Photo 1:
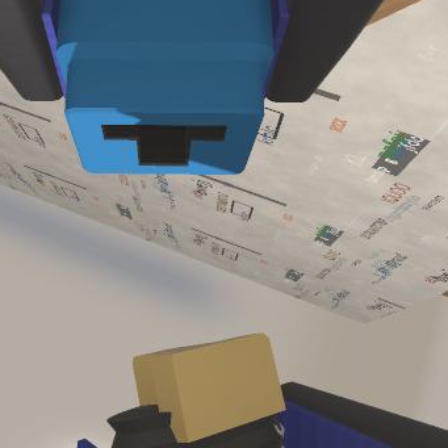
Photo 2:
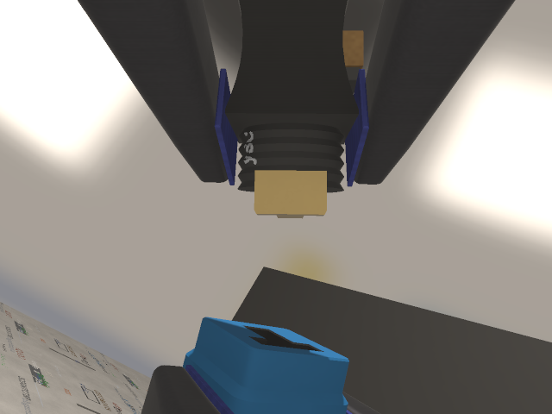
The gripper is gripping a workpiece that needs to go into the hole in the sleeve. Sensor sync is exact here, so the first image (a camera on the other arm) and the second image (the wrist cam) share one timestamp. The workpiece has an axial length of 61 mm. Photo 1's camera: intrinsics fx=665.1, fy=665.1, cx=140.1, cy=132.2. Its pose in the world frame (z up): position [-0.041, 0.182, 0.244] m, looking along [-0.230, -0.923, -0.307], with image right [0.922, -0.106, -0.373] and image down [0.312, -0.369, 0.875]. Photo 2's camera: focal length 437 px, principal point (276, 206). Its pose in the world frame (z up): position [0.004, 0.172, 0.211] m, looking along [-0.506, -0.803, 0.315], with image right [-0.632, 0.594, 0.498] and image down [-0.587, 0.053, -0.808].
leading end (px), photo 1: (183, 348)
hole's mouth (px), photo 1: (163, 147)
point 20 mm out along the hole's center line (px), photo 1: (162, 300)
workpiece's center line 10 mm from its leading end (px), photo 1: (201, 437)
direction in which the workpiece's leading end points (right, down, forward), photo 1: [-0.19, -0.94, 0.28]
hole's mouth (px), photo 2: (273, 337)
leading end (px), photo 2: (290, 216)
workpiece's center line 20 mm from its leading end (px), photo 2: (291, 124)
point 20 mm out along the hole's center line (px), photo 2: (296, 243)
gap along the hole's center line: 25.4 mm
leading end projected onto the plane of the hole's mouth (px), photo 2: (261, 334)
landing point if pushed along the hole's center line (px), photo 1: (183, 149)

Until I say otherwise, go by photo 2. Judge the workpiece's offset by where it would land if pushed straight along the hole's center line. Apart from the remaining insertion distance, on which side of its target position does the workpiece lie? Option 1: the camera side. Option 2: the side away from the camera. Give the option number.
1

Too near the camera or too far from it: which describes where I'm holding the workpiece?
Too near the camera.

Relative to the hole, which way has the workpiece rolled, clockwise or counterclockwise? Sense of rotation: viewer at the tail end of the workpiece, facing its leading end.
clockwise

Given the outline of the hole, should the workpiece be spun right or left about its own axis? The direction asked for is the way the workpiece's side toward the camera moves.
right

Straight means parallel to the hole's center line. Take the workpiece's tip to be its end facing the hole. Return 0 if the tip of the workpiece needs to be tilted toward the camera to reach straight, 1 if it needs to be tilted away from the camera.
0

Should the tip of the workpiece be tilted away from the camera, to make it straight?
No

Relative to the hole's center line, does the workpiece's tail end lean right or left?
left

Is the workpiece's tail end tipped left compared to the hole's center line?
yes

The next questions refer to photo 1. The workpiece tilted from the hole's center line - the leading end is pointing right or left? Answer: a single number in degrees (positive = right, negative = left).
-12
